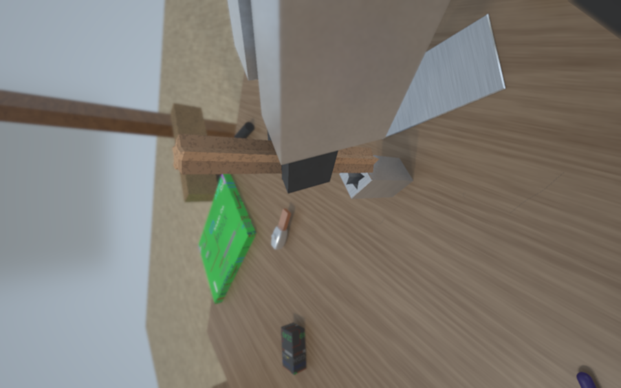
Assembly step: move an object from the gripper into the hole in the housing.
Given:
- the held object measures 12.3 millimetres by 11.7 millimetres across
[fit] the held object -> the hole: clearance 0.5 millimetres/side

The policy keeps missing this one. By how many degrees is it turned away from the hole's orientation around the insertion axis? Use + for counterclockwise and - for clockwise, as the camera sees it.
5°
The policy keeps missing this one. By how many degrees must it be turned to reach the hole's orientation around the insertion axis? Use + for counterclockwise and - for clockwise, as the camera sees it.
-5°
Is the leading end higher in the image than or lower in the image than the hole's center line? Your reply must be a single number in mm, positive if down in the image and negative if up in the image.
-8.5
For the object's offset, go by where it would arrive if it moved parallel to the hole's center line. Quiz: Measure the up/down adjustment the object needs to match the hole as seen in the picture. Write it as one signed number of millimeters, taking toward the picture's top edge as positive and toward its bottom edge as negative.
-8.5 mm
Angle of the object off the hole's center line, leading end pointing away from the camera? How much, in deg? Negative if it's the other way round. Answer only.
1
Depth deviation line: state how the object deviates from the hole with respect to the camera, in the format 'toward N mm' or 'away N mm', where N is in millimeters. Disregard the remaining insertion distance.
toward 10.1 mm
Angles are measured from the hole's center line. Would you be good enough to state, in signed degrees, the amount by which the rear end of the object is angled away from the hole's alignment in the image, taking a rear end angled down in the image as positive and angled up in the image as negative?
+2°
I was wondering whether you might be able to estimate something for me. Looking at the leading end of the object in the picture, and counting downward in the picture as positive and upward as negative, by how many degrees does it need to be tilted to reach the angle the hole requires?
+2°
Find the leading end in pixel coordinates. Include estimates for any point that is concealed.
[369, 160]
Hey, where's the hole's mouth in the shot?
[354, 176]
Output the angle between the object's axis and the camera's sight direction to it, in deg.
39 degrees
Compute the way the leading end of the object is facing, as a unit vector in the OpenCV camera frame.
[0.78, -0.05, 0.63]
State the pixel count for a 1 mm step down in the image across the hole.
1.9
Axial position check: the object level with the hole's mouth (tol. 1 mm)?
yes
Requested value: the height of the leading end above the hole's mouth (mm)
0.3 mm
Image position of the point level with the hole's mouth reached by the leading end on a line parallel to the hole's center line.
[370, 161]
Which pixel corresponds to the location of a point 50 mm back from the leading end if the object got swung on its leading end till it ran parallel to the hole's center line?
[286, 153]
